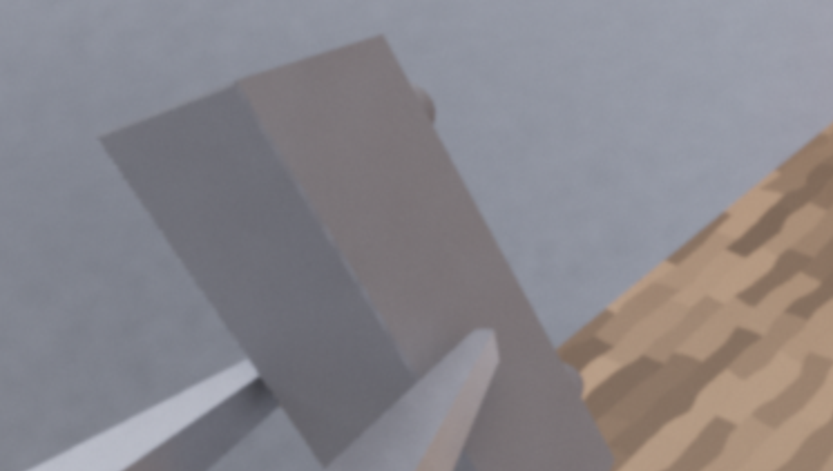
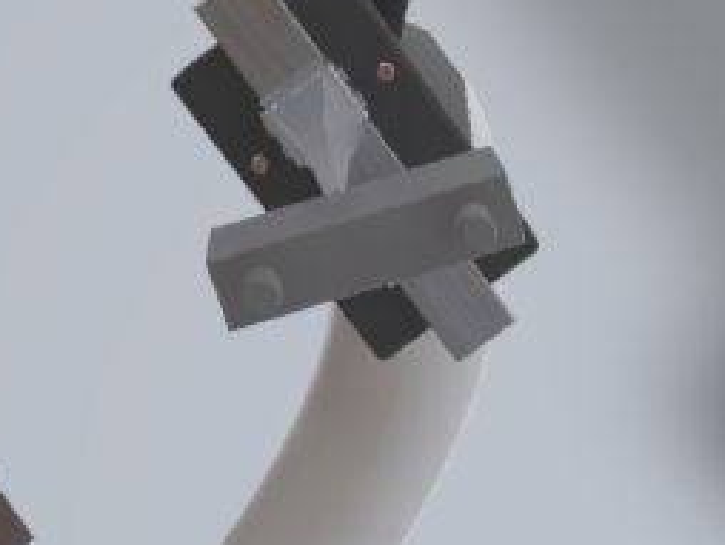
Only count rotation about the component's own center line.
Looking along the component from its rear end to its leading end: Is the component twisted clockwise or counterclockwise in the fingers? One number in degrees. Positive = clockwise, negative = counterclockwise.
-19
